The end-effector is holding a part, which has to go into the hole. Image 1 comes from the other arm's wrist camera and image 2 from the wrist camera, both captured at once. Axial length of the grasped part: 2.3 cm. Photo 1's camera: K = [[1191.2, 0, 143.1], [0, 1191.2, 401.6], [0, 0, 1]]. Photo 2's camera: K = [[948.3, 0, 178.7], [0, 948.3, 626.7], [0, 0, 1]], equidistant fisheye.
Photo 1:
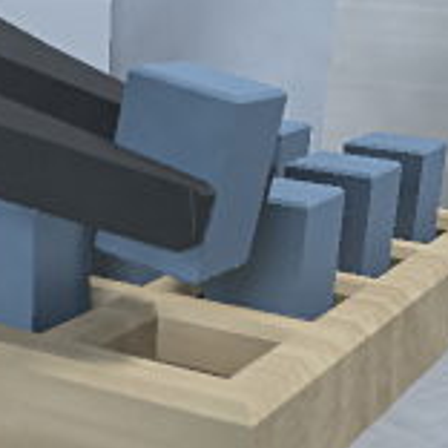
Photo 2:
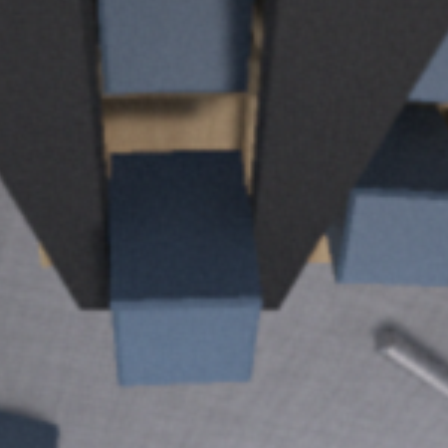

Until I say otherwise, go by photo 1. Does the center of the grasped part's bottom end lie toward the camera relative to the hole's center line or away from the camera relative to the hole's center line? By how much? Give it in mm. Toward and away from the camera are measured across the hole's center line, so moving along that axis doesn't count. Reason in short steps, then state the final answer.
Photo 1: tip at (171, 258), hole at (187, 335)
Photo 2: tip at (175, 191), hole at (173, 166)
Let g be the gap along the axis, d the offset away from photo 1's camera, and s the offset to the right in photo 1
s ≈ -2.7 mm
In photo 1 it looks 9.6 mm out along the axis: 0.95 g + 0.32 d = 9.6
In photo 2 it looks 0.1 mm across the axis (right is positive): 0.91 d + 0.42 s = 0.1
Solving: g = 9.6 mm, d = 1.4 mm
Answer: away, 1.4 mm
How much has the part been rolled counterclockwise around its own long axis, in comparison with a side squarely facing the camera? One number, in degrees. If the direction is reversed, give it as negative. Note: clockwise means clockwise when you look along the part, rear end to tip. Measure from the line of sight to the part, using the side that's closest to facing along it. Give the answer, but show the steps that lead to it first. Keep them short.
Across its tip, its midline runs from (127, 241) to (217, 275)
Square to the camera, that would run from (120, 247) to (222, 269)
So it's rolled about 25° clockwise
Answer: -25
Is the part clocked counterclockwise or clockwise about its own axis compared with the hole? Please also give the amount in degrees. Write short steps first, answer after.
Across its tip, its midline runs from (127, 241) to (217, 275)
Matched to the hole, that would run from (127, 241) to (217, 275)
So it's rolled about 0°
Answer: 0°
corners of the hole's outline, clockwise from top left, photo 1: (87, 340), (158, 304), (283, 331), (221, 372)
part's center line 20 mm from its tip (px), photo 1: (206, 101)
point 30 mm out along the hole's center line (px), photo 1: (203, 97)
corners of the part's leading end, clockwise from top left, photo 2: (114, 152), (235, 149), (229, 228), (119, 231)
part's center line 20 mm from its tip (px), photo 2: (184, 326)
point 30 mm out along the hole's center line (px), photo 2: (179, 329)
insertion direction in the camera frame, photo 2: [-0.02, -0.88, 0.47]
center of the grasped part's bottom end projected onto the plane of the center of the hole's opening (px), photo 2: (173, 147)
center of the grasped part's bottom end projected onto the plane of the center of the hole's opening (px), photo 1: (167, 331)
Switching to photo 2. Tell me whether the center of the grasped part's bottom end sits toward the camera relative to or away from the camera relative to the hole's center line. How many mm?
toward, 3.0 mm
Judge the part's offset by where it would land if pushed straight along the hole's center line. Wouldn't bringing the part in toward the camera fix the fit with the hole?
No
